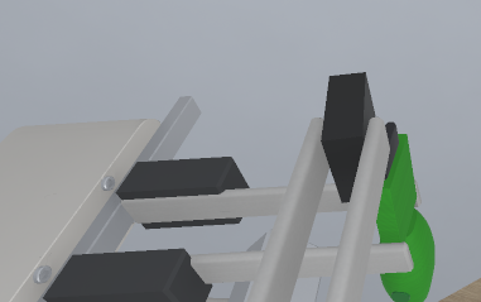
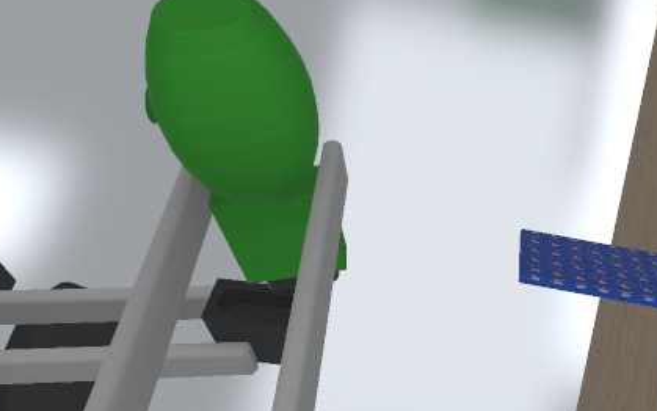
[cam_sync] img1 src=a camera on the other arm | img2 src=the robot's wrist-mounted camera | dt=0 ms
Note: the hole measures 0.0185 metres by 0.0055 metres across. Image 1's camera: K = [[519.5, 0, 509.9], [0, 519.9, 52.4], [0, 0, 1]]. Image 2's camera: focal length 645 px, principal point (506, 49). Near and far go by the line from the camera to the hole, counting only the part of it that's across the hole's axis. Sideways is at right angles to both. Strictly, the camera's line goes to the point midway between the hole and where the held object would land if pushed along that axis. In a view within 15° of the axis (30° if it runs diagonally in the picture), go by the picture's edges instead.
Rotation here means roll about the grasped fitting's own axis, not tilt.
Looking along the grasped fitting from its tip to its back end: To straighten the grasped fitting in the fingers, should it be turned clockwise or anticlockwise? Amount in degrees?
anticlockwise, 6.4 deg
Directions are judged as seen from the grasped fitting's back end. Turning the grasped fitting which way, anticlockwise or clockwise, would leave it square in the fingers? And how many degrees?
clockwise, 6.4 deg
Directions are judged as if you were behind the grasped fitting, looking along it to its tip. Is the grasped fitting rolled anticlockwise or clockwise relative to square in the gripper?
anticlockwise
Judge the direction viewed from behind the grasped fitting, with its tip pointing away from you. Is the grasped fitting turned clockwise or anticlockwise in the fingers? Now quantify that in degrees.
anticlockwise, 6.4 deg
